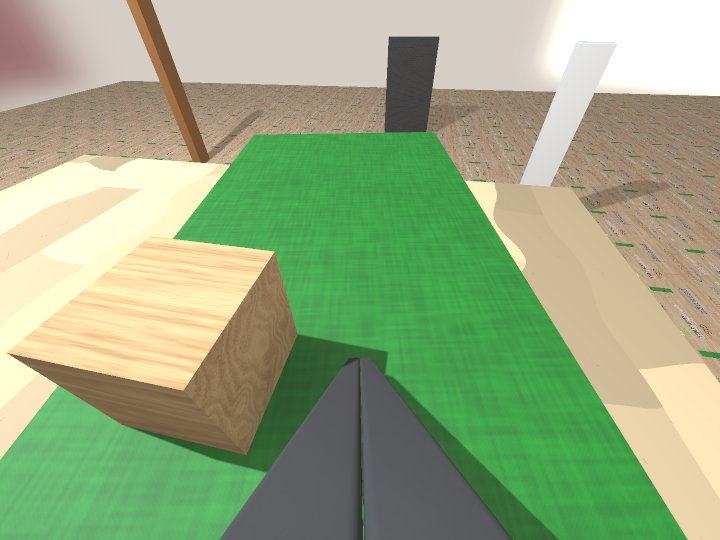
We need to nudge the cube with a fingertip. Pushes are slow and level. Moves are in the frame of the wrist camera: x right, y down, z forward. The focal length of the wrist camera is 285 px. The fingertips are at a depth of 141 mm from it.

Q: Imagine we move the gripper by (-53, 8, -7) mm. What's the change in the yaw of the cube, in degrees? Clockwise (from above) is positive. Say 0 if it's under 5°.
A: 14

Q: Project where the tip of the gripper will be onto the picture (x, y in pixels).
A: (247, 385)

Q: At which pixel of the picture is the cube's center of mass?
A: (196, 340)
